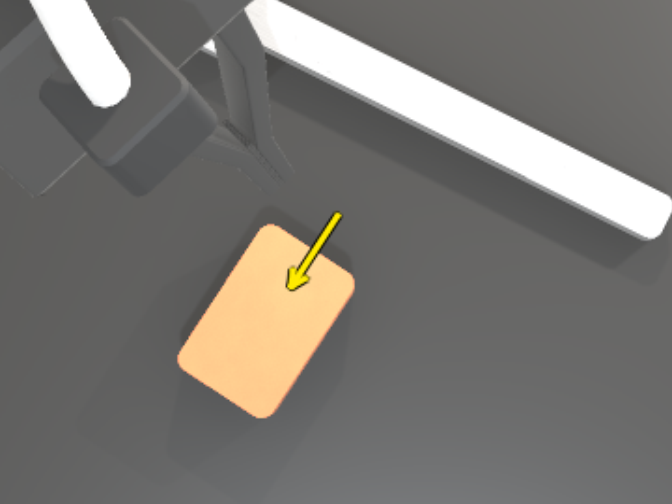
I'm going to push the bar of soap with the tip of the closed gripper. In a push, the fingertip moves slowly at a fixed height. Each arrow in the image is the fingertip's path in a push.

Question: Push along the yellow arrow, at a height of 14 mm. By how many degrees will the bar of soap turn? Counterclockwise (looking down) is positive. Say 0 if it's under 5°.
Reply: 0
